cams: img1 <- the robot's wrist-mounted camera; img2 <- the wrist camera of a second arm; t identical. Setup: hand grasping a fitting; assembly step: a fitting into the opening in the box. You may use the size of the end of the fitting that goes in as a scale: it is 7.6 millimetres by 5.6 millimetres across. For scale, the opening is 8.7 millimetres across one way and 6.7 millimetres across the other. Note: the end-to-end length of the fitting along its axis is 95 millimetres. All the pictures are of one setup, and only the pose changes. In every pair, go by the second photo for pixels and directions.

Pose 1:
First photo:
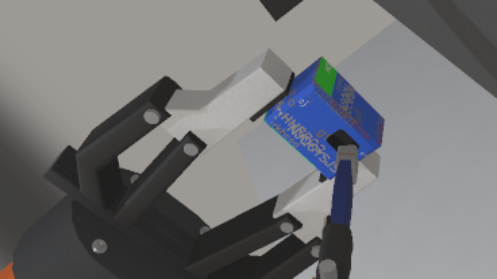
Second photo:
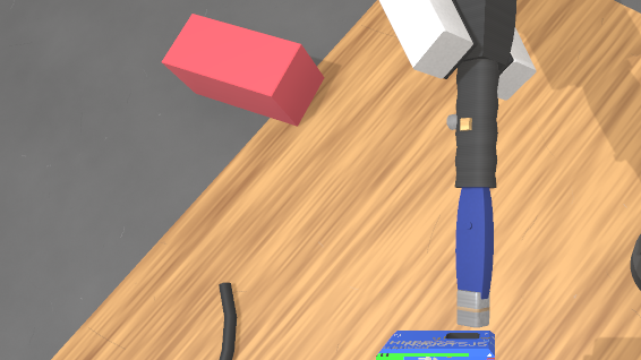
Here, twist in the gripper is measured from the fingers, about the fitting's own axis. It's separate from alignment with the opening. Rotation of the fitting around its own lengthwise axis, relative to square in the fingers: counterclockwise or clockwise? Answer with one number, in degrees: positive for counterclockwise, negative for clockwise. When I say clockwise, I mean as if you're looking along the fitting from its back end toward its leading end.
2.2
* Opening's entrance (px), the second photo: (462, 335)

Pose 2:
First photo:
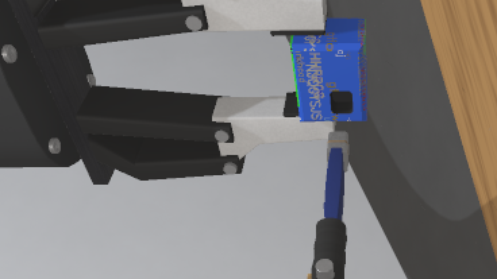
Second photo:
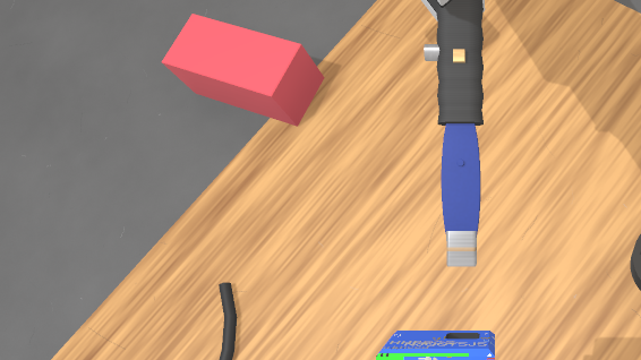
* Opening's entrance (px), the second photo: (462, 335)

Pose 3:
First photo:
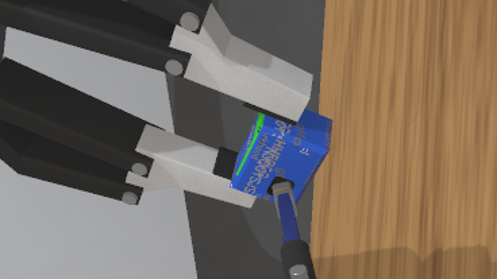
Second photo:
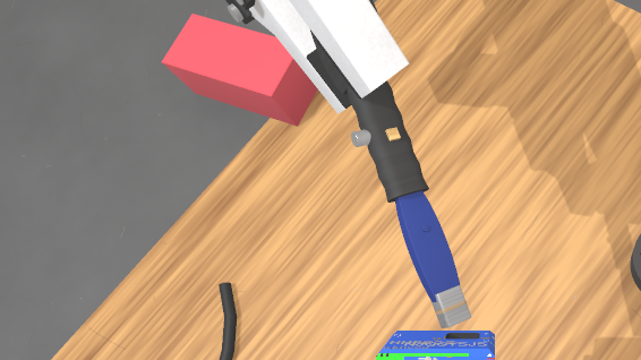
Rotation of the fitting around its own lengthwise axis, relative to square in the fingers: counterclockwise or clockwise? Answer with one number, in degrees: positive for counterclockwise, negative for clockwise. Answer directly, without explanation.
6.5
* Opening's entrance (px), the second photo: (462, 335)

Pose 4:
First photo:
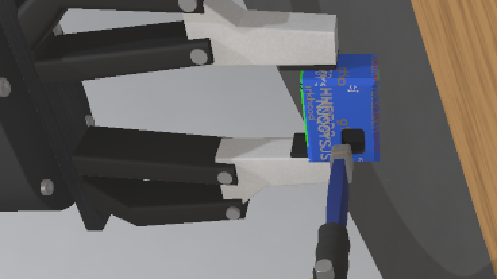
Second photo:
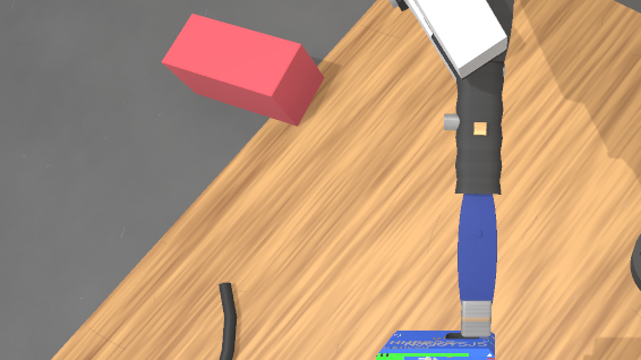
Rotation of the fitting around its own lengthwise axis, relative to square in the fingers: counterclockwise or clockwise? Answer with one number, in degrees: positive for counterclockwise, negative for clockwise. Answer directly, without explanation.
5.2
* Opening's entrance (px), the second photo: (462, 335)

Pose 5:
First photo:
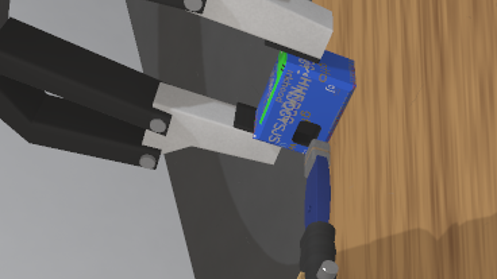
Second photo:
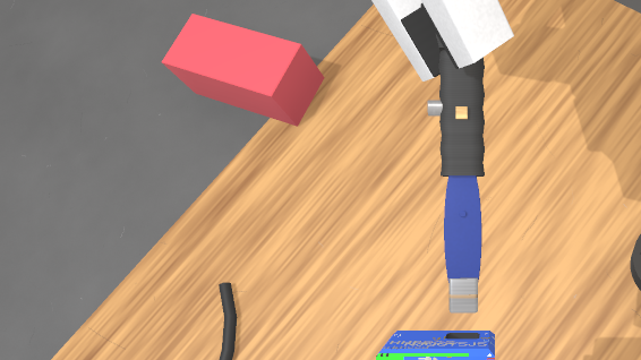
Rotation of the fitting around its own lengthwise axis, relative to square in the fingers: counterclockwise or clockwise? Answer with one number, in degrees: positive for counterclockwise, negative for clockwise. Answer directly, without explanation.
-24.1
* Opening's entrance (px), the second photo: (462, 335)
